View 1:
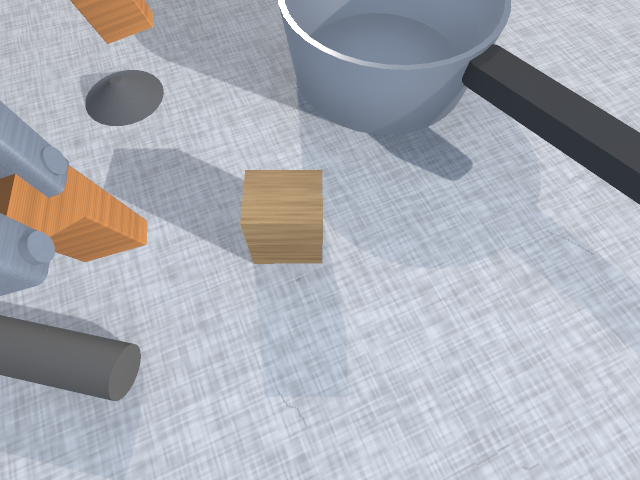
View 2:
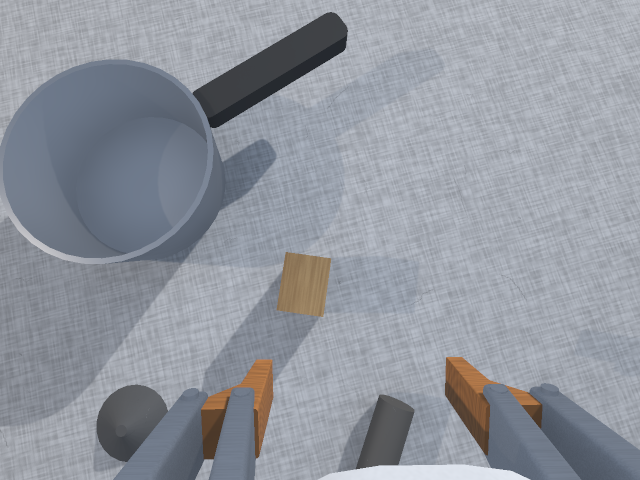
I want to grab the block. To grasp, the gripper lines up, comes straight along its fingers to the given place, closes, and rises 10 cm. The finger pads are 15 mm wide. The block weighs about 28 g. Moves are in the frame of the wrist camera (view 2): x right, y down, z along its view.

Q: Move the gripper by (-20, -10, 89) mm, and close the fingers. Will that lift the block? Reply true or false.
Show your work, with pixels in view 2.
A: Open fingertips: (260, 305) and (362, 304)
Their height above the table: 37 mm
Way in: clear.
The fingers overlap it by 8 mm from their tips.
Width at the pads: 29 mm
Once gripped, the pads press on it head-on.
Weight: about 28 g
Center of mass: (305, 284)
The pads can hold that.
Answer: true
